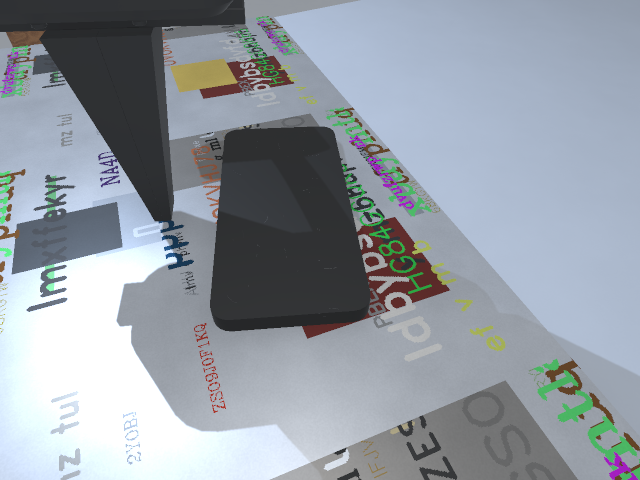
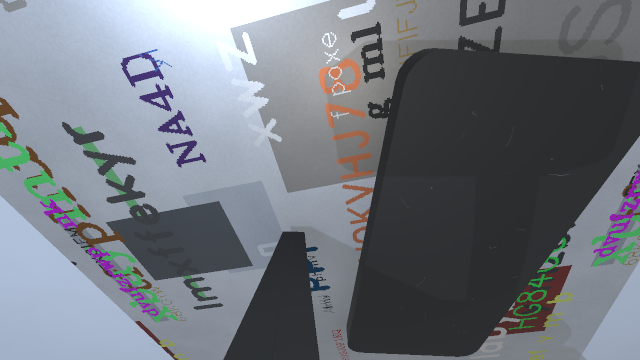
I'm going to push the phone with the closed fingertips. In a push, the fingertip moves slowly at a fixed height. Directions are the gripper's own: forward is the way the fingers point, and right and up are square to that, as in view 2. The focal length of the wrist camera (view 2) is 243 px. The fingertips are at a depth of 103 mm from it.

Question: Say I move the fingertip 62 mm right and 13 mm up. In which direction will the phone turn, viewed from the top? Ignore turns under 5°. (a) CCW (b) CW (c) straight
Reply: b

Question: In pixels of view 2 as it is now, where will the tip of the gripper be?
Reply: (451, 224)

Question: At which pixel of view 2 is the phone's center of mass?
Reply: (449, 253)

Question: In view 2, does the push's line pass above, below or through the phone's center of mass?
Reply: Above it
